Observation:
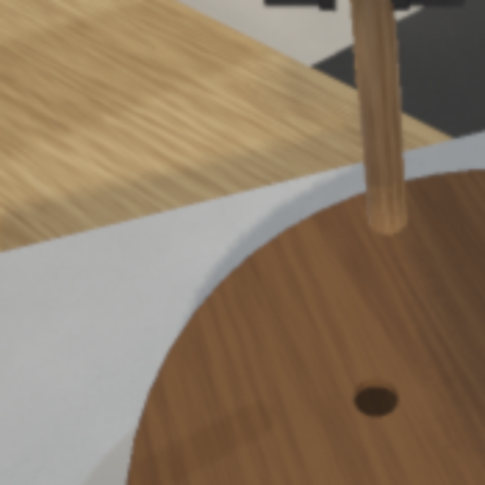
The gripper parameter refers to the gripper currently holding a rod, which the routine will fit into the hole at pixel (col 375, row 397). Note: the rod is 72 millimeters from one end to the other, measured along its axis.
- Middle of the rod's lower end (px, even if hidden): [388, 222]
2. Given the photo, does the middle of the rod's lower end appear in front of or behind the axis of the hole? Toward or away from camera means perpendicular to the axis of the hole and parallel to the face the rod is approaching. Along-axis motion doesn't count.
Behind
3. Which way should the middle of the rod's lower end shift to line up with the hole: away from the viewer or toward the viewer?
Toward
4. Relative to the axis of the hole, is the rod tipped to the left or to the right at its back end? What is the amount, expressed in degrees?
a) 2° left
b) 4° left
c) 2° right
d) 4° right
b
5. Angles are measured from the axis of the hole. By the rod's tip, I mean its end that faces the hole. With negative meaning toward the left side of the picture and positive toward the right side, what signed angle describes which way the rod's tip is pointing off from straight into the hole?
+4°
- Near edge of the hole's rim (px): [375, 417]
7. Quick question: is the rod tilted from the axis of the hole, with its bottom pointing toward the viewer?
No
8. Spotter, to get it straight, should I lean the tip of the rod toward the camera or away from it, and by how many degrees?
Toward the camera, 4°
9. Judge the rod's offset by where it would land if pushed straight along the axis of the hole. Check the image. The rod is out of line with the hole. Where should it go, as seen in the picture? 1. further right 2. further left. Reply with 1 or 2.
2
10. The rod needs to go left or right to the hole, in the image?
Left
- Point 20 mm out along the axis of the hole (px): [376, 303]
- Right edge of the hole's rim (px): [398, 397]
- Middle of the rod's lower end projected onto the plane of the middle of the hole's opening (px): [386, 352]
